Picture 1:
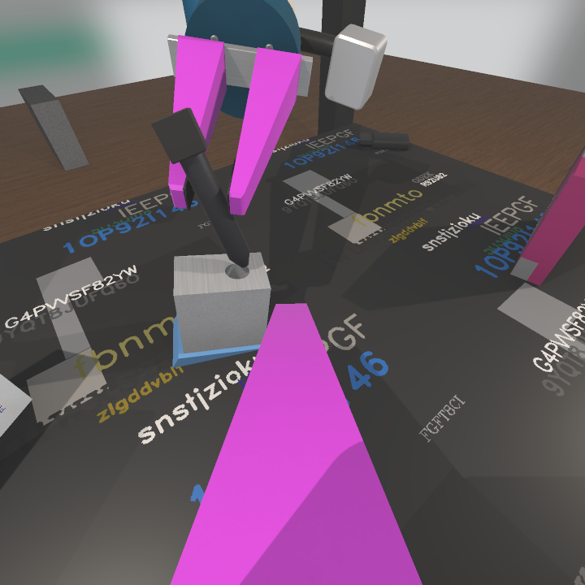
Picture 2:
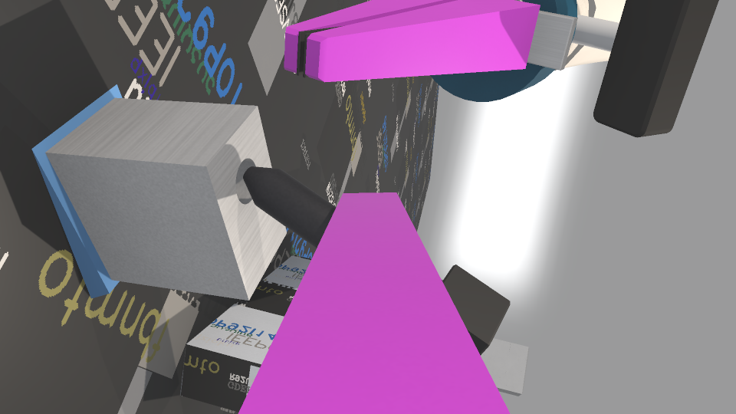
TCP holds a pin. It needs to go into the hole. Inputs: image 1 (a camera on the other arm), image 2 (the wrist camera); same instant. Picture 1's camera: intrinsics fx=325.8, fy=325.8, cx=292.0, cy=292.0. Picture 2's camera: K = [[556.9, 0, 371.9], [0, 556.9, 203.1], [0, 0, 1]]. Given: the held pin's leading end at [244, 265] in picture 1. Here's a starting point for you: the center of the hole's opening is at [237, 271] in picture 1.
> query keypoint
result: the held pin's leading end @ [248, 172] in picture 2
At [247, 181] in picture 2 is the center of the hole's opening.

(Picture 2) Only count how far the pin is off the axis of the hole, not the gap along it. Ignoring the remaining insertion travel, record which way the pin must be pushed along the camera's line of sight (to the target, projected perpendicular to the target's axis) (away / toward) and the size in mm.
Away, 3.8 mm

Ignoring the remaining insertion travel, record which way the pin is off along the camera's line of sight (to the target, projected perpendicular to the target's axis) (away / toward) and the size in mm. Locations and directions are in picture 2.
Toward, 3.8 mm

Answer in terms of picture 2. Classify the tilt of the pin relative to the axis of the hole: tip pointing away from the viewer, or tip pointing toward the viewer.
Toward

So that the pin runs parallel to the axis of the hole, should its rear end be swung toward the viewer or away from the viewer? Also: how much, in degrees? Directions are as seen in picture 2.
Toward, 2°

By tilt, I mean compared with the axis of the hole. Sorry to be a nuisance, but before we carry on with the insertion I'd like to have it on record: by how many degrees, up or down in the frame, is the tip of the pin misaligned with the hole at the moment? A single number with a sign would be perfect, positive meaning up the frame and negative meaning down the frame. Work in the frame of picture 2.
+28°

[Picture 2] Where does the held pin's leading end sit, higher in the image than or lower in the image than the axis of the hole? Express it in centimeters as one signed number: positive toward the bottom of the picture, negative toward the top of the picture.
-0.23

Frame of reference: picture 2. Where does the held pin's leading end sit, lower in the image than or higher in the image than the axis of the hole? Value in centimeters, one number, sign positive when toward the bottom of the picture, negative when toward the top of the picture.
-0.23
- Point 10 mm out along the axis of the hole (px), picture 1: [237, 256]
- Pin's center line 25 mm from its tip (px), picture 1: [224, 223]
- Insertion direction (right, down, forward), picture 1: [-0.13, 0.72, 0.69]
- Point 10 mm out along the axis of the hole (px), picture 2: [280, 184]
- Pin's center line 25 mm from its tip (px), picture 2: [322, 225]
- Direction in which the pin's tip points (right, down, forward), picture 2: [-0.81, -0.55, 0.18]
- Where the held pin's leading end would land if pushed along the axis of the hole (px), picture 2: [241, 172]
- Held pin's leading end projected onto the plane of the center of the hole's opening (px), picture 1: [244, 268]
